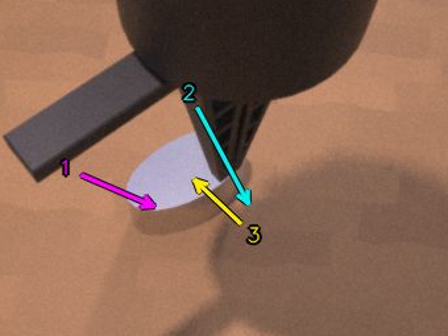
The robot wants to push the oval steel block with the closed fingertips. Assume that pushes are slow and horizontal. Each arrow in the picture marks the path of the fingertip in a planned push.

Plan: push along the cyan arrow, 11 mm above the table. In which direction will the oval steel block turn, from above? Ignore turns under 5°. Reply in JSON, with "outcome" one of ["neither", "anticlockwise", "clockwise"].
{"outcome": "clockwise"}

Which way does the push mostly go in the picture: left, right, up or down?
down

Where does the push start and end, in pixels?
From [197, 108] to [248, 202]
